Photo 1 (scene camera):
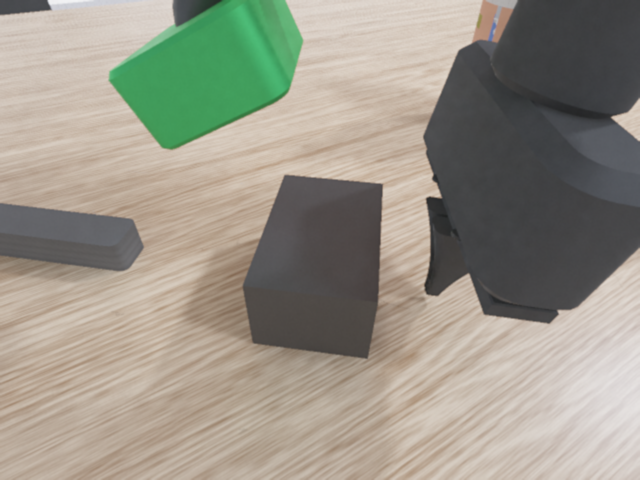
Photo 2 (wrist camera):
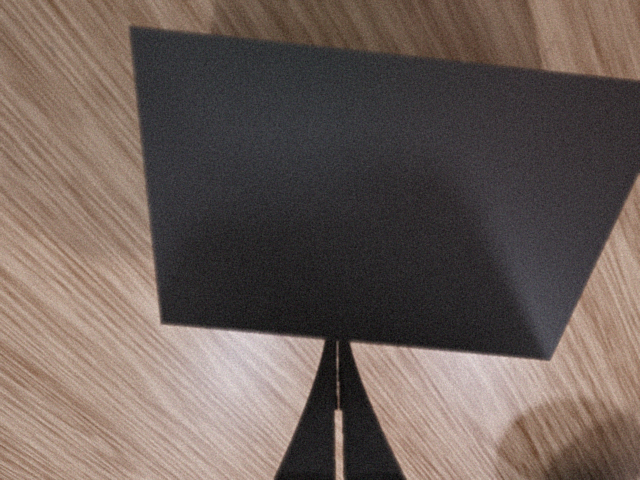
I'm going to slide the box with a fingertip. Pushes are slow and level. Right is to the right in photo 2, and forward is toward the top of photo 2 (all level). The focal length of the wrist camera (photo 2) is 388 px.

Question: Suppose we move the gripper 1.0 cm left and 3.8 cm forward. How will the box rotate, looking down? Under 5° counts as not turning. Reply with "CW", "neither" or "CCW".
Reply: CW
